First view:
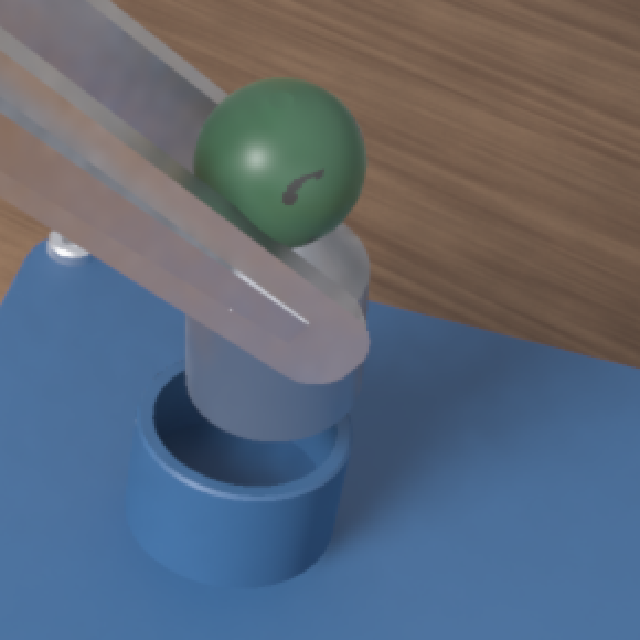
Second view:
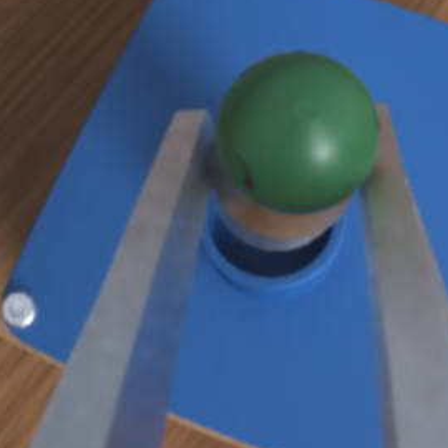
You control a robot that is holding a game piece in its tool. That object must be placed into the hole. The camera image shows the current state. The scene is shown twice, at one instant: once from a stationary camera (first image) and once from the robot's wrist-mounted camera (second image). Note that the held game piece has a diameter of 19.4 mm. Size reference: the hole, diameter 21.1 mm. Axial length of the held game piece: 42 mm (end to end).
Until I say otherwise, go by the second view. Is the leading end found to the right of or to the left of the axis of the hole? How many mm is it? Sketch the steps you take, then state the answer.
Leading end at (276, 188), hole at (270, 214)
Gap along the axis ≈ 7.7 mm
Pushed straight in, it lands at (277, 202)
Its miss has a component of 7.1 px to the right
Scale that way ≈ 6.07 px/mm
Offset = 7.1 / 6.07 = 1.2 mm
Answer: Right, 1.2 mm
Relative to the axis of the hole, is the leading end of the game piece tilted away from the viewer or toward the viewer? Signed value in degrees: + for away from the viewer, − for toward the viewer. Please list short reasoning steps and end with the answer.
If it were straight, the game piece would be seen about 18° from end-on
It's seen about 11° from end-on
Its back end leans 18 - 11 = 7° toward the viewer, so its leading end points away from the viewer
Answer: 7
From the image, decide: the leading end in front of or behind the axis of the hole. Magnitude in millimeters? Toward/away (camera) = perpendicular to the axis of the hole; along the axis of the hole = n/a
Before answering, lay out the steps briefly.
The second view: leading end at (276, 188), hole at (270, 214)
The first view: leading end at (273, 378), hole at (244, 421)
Let g be the gap along the axis, d the offset away from the second view's camera, and s the offset to the right in the second view
s ≈ 1.2 mm
In the second view it looks 4.0 mm out along the axis: 0.26 g + 0.96 d - 0.02 s = 4.0
In the first view it looks 5.2 mm out along the axis: 0.73 g + 0.2 d - 0.65 s = 5.2
Solving: g = 7.6 mm, d = 2.1 mm
Answer: Behind, 2.1 mm
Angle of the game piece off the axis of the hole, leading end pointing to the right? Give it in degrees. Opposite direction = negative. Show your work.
Leading end at (276, 188)
30 mm back along its center line: (295, 139)
If it were straight, that would be at (271, 107)
The difference has a component of 20.7 px to the right
At about 8.98 px/mm, that's 20.7 / 8.98 = 2.3 mm
Its back end leans asin(2.3 / 30) = 4° that way, so its leading end points to the left
Answer: -4
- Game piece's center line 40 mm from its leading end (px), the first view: (280, 111)
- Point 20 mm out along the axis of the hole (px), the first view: (268, 289)
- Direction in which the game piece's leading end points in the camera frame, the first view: [0.12, 0.64, 0.76]
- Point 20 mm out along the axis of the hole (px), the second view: (267, 176)
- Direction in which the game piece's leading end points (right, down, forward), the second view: [-0.12, 0.30, 0.94]
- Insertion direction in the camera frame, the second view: [-0.03, 0.42, 0.91]
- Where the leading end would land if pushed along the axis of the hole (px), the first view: (264, 427)
